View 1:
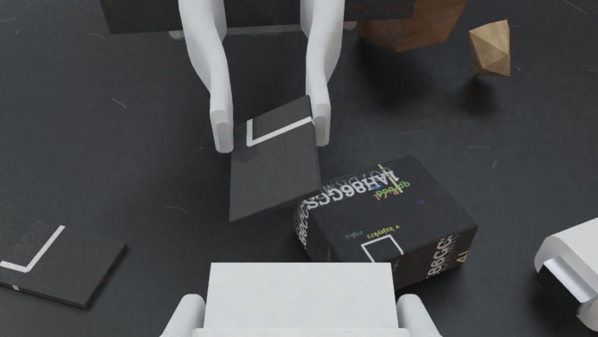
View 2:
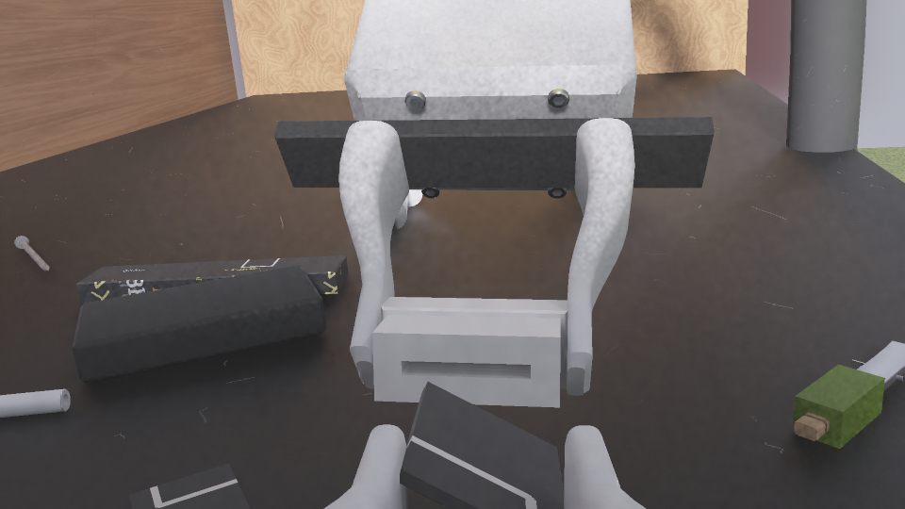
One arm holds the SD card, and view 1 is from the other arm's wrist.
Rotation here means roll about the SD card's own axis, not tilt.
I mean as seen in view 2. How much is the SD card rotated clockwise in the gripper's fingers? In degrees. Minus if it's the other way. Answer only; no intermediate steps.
28
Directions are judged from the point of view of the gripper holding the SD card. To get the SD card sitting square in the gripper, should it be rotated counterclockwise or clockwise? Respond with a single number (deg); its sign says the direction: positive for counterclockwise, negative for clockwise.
28
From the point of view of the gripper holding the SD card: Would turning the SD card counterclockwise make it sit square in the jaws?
yes
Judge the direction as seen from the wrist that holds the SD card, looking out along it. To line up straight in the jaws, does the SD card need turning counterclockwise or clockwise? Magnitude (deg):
counterclockwise, 28°
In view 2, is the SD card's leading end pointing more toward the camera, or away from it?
away
